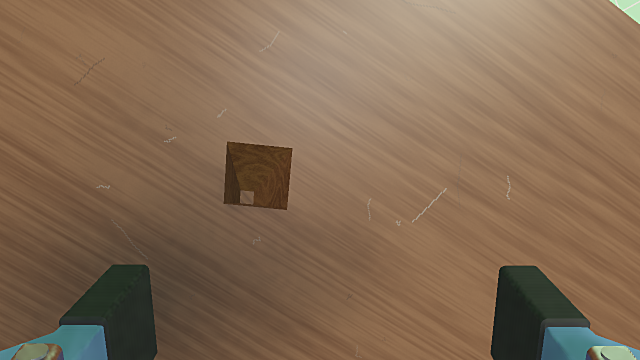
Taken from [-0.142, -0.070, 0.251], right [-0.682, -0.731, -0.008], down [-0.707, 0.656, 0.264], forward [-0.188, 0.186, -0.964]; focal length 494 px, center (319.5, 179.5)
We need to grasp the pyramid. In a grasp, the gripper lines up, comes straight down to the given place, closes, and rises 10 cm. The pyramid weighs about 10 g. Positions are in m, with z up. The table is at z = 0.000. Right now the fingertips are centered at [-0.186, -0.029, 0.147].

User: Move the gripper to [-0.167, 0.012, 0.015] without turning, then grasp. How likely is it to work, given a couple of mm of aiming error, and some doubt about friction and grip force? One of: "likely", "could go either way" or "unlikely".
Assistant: likely
